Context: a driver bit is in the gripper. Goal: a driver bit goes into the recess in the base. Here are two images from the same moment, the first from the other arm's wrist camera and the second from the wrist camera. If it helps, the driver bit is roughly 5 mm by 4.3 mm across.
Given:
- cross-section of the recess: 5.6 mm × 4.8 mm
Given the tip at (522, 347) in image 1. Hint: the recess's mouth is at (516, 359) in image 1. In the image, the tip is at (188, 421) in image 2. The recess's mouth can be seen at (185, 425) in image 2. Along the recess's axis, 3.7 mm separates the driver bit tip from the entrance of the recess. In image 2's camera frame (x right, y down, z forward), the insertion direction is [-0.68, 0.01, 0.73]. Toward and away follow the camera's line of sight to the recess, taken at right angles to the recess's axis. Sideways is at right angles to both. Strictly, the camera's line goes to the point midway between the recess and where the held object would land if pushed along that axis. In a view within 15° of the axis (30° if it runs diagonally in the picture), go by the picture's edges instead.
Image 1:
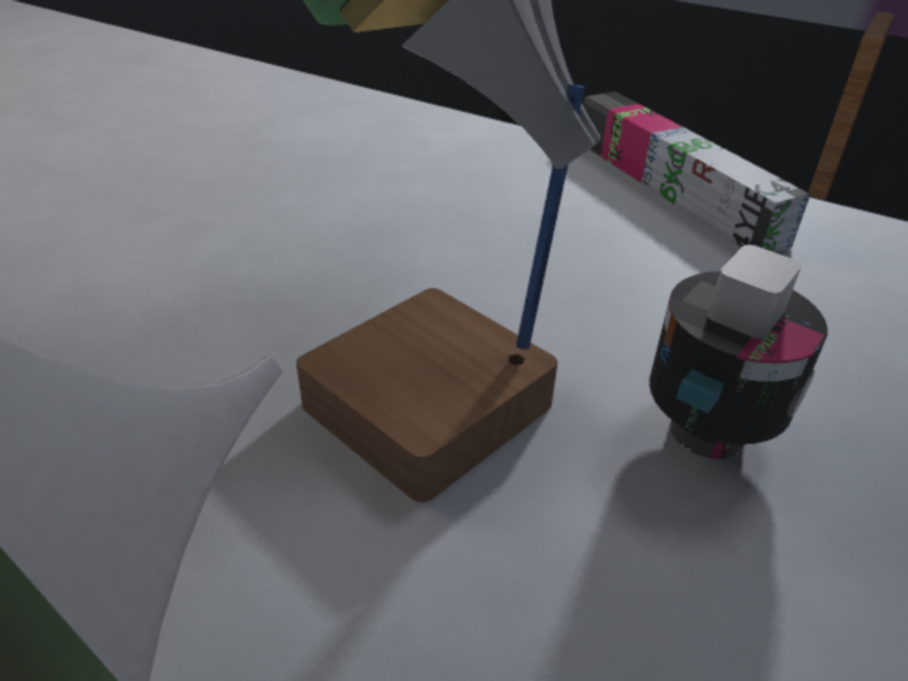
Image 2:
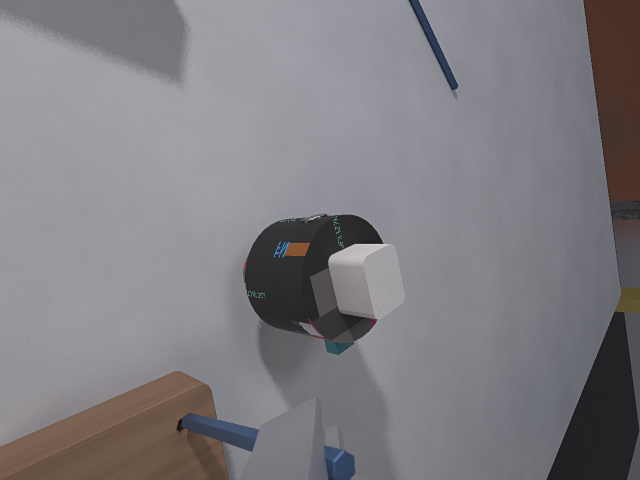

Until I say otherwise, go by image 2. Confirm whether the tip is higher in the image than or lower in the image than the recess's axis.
higher
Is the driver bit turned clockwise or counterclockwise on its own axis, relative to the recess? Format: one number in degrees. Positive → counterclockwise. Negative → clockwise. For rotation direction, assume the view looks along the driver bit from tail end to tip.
11
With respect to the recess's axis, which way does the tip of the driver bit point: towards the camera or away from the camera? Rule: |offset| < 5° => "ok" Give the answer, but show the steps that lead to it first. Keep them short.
If it were straight, the driver bit would be seen about 33° from end-on
It's seen about 18° from end-on
Its tail end leans 33 - 18 = 15° towards the camera, so its tip points away from the camera
Final answer: away
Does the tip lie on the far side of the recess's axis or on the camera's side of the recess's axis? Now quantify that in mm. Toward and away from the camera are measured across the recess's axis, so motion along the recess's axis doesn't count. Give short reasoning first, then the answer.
Image 2: tip at (188, 421), recess at (185, 425)
Image 1: tip at (522, 347), recess at (516, 359)
Let g be the gap along the axis, d the offset away from image 2's camera, and s the offset downward in image 2
s ≈ -1.5 mm
In image 2 it looks 0.1 mm out along the axis: 0.55 g + 0.84 d + 0.01 s = 0.1
In image 1 it looks 4.2 mm out along the axis: 0.78 g - 0.63 d + 0.03 s = 4.2
Solving: g = 3.6 mm, d = -2.2 mm
Final answer: camera's side, 2.2 mm
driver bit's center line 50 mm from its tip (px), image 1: (554, 195)
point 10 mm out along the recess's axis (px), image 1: (518, 335)
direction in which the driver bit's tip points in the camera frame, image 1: [-0.16, 0.91, 0.39]
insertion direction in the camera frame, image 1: [-0.03, 0.79, 0.61]
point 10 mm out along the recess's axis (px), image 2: (199, 435)
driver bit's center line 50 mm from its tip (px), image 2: (257, 441)
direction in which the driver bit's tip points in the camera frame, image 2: [-0.55, 0.26, 0.79]
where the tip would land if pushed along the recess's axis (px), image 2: (183, 417)
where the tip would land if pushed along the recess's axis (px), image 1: (521, 355)
